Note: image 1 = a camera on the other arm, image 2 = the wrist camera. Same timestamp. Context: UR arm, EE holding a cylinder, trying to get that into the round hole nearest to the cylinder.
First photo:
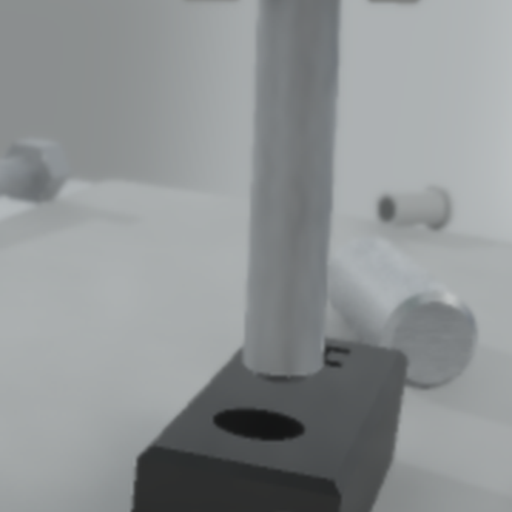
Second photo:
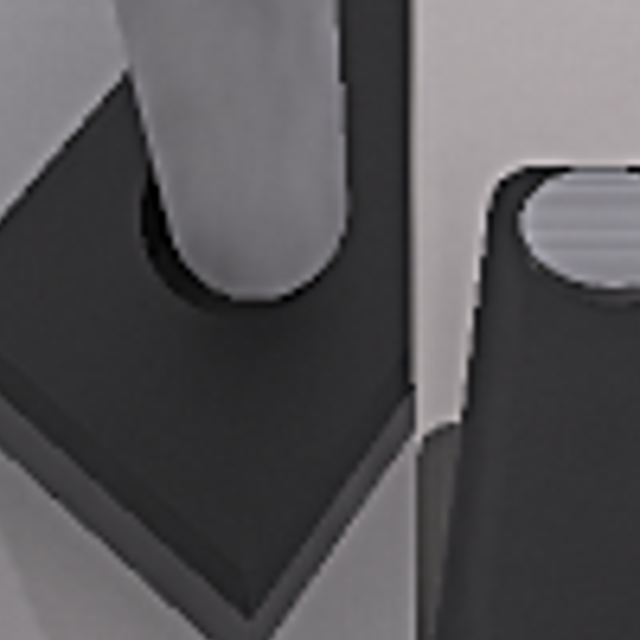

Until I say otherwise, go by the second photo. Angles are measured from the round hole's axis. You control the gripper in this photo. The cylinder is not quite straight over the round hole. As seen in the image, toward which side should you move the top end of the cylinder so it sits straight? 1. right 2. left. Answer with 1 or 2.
1

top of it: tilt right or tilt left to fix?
right

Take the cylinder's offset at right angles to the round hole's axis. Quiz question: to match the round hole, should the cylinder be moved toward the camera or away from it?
Away from it

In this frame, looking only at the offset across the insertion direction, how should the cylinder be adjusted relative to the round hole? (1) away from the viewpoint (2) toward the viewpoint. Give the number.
1

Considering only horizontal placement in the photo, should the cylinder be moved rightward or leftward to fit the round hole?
It should be moved leftward.
